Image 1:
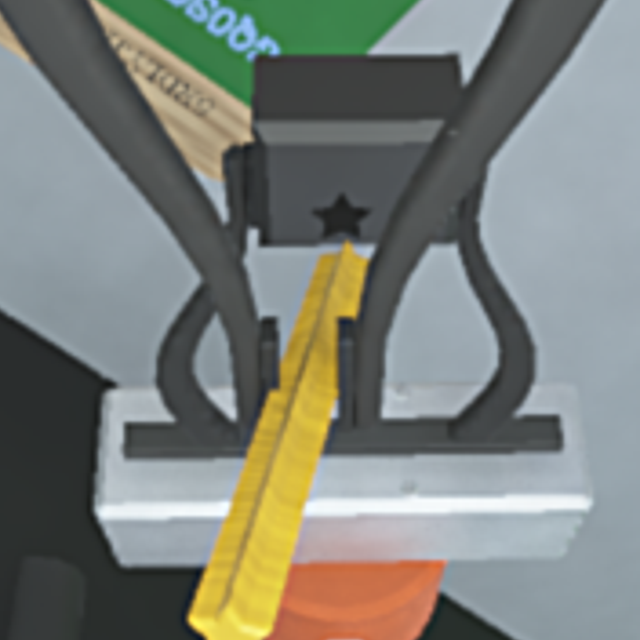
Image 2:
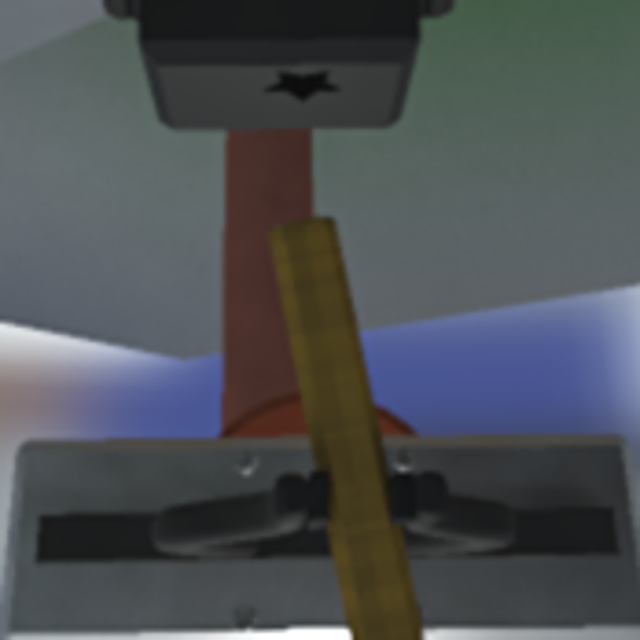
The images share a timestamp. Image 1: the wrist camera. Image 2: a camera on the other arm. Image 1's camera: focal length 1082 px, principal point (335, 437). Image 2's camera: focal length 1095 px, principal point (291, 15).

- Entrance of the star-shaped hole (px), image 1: (341, 218)
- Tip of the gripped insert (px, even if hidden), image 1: (347, 263)
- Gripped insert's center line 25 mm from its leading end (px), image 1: (319, 350)
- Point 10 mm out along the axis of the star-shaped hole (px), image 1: (343, 257)
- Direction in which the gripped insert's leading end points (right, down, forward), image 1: [0.17, -0.62, 0.77]
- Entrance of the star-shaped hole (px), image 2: (302, 85)
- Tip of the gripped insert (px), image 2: (301, 220)
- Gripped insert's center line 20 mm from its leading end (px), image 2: (334, 381)
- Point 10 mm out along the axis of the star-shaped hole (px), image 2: (304, 157)
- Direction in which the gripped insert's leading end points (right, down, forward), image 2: [-0.20, -0.95, 0.24]
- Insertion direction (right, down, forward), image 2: [-0.01, -0.89, 0.46]
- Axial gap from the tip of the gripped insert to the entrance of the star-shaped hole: 16.7 mm
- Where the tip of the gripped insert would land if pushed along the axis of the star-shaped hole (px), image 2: (299, 100)
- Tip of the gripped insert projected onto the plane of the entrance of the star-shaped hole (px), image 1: (343, 195)

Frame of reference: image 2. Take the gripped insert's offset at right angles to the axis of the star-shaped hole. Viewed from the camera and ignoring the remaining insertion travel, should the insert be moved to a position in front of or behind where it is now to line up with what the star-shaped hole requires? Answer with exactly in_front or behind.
in_front

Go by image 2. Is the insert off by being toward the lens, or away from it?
Away from the lens, 5.0 mm.

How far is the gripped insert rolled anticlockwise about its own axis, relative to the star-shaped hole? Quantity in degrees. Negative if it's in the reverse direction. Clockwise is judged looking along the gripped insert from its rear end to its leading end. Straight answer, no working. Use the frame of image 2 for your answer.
0

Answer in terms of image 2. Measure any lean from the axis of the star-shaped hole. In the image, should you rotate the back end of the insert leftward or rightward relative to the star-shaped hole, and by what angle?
Leftward, 11°

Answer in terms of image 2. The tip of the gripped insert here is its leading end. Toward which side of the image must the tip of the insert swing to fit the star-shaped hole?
Right

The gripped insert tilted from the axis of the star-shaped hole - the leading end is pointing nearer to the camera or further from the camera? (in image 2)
Nearer

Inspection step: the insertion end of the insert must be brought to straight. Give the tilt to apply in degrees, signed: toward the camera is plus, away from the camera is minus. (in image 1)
14°

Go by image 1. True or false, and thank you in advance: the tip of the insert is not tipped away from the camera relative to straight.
False
